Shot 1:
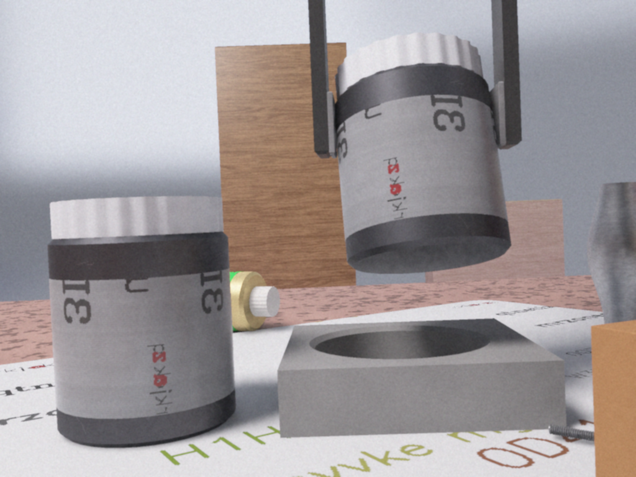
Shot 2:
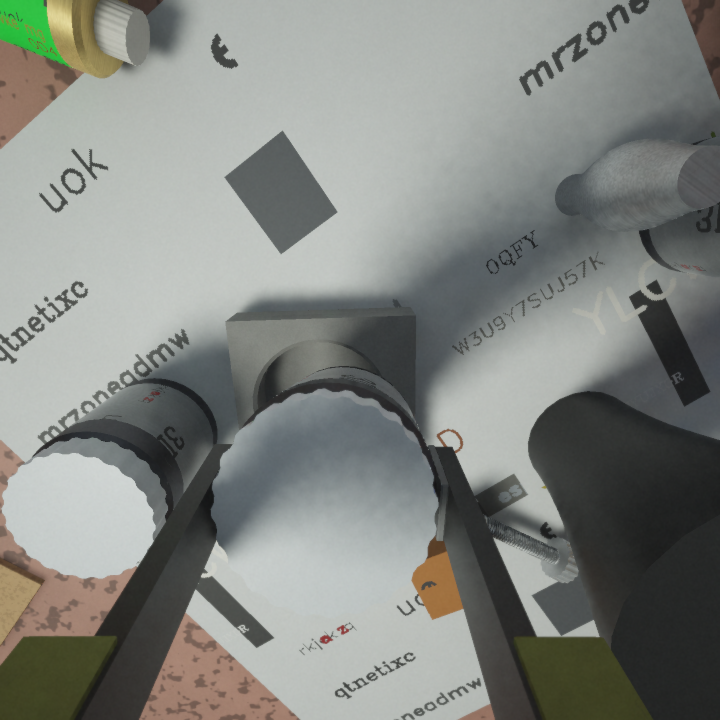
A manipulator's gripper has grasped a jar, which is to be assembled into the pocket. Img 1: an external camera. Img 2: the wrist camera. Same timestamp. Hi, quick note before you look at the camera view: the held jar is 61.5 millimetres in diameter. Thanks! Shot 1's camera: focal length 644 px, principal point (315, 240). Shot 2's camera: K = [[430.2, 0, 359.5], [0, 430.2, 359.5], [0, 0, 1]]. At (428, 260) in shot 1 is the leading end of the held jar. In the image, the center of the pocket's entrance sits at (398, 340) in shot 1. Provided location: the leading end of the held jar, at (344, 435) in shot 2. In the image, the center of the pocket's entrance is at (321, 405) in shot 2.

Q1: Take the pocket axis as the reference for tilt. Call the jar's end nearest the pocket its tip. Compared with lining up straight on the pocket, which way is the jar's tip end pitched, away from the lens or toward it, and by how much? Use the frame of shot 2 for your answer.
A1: Away from the lens, 14°

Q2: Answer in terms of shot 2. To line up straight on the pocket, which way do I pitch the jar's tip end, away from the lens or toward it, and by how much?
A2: Toward the lens, 14°

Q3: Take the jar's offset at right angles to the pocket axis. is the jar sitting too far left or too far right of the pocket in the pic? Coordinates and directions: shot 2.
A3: too far right

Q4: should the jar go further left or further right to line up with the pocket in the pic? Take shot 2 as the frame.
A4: further left

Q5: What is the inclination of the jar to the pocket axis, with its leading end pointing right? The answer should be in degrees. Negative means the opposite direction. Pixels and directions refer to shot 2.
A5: 4

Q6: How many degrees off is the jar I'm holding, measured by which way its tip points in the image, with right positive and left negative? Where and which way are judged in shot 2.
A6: 4°
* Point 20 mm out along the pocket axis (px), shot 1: (396, 288)
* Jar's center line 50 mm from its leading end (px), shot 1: (414, 136)
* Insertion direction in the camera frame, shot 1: [0.04, 1.00, 0.03]
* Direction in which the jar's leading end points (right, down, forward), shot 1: [0.07, 0.97, -0.22]
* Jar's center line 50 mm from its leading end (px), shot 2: (333, 472)
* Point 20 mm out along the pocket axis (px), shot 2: (317, 422)
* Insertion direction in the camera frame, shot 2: [-0.01, -0.30, 0.95]
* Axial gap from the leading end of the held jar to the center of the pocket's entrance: 30.3 mm
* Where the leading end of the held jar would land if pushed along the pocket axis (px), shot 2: (345, 407)
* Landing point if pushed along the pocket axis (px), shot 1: (431, 339)

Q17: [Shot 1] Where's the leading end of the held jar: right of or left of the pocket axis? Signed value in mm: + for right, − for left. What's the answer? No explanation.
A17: 12.6

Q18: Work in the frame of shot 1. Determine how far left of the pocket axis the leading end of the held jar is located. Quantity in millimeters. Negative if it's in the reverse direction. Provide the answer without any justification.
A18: -12.6

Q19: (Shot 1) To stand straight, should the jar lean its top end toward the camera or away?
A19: toward

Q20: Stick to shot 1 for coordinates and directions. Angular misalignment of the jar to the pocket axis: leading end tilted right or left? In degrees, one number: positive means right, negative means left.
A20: 4

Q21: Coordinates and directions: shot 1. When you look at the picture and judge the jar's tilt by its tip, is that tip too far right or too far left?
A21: The tip is too far right.
